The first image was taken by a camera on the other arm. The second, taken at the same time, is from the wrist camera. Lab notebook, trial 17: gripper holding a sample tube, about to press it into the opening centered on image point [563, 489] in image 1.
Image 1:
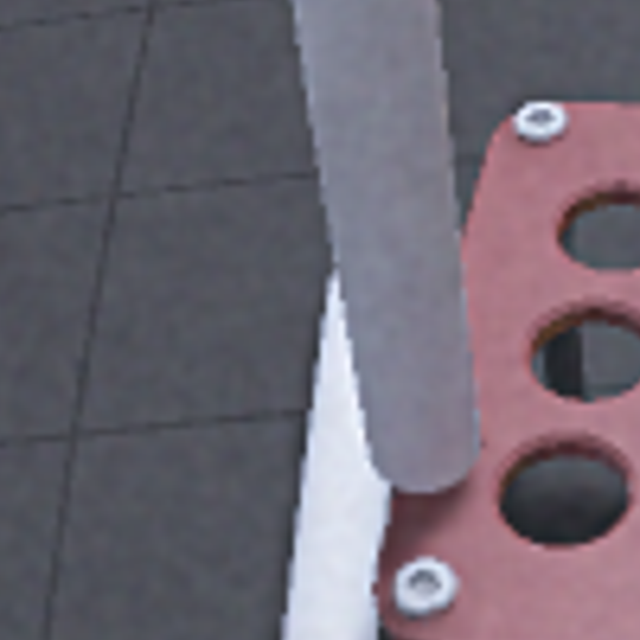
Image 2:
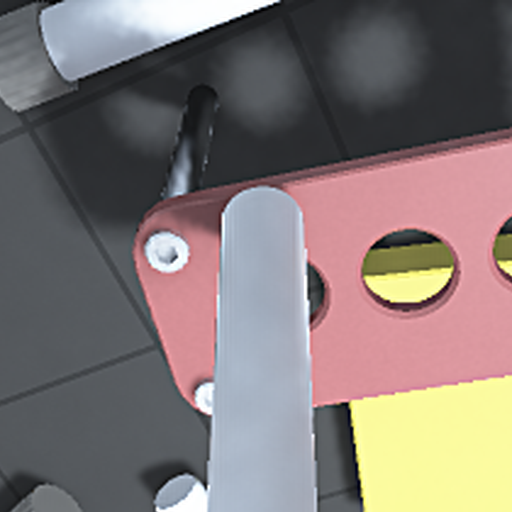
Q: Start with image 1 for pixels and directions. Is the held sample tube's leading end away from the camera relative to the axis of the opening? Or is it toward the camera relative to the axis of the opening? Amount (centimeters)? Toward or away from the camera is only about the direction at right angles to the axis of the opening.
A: Away, 0.46 cm
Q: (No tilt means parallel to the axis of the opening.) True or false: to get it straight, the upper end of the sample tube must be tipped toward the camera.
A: True
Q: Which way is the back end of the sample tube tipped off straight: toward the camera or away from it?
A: The back end is tipped away from the camera.
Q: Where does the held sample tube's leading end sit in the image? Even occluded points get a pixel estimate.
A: [425, 453]
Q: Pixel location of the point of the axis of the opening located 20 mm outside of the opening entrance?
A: [547, 343]
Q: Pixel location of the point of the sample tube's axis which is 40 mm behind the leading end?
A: [378, 106]
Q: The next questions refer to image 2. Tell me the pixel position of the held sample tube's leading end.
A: [262, 221]
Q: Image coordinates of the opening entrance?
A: [279, 297]
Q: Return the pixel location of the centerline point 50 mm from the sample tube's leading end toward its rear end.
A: [262, 470]
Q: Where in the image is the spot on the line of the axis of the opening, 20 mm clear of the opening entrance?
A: [270, 383]
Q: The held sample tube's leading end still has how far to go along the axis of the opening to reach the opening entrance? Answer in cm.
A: 0.27 cm
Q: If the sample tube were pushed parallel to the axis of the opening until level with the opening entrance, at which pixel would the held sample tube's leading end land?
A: [264, 211]
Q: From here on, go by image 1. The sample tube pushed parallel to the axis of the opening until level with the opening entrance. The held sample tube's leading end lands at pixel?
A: [429, 472]
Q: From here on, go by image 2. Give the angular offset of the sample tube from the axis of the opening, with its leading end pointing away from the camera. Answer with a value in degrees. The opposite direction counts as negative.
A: 1
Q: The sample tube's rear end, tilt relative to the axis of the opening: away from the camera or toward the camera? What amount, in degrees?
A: Toward, 1°
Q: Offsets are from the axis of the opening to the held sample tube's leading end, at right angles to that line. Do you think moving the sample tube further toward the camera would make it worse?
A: Yes
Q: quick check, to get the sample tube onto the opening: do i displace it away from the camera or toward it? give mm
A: away from the camera, 12.4 mm
